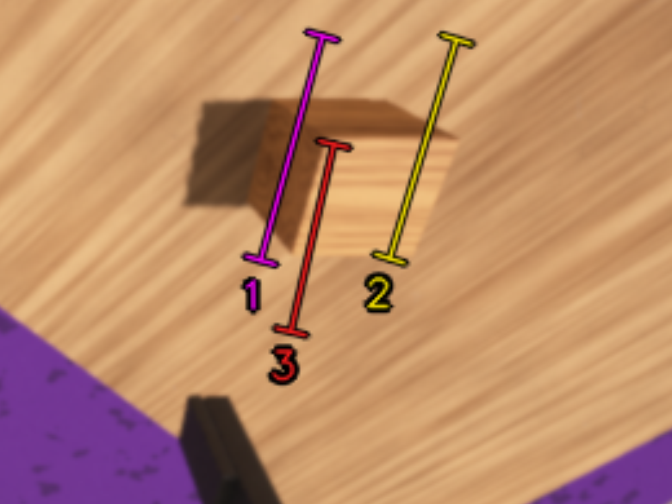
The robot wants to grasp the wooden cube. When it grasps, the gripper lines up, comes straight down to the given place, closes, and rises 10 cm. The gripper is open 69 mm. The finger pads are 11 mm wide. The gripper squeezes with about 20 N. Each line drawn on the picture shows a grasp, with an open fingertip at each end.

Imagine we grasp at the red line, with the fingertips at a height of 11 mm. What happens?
A finger hits the wooden cube on the way in.
